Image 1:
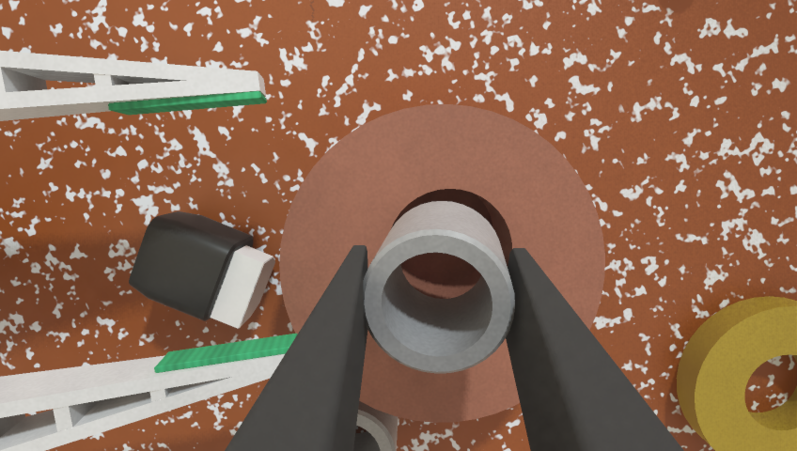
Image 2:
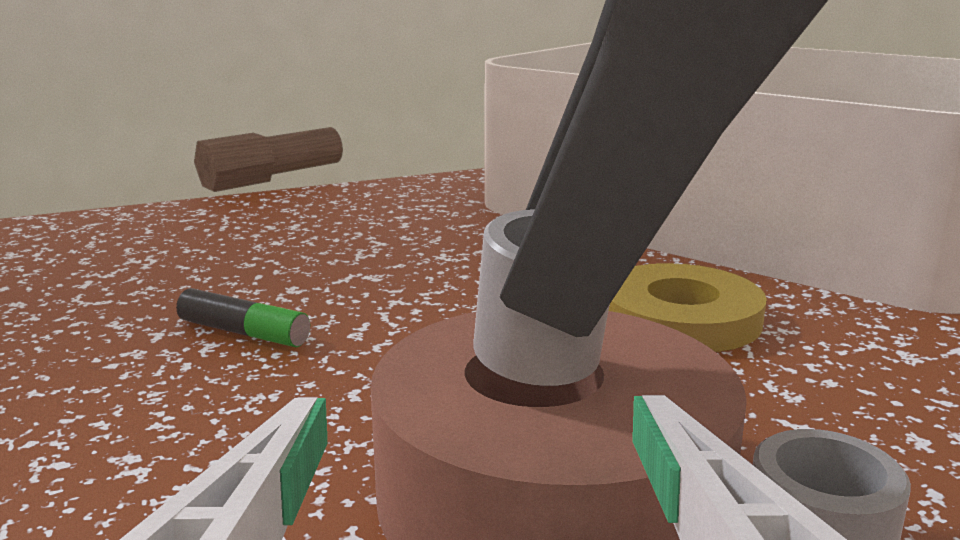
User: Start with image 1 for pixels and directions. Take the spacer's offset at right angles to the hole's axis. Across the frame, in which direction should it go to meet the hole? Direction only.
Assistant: right
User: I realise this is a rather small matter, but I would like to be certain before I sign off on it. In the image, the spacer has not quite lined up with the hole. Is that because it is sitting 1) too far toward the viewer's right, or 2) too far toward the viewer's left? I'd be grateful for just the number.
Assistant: 2
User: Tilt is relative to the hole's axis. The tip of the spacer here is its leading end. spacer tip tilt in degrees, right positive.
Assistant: 6
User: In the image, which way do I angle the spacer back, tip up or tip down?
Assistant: Tip down
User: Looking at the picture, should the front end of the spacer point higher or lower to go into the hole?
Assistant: lower
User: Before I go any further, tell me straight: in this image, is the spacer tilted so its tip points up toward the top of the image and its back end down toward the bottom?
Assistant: Yes
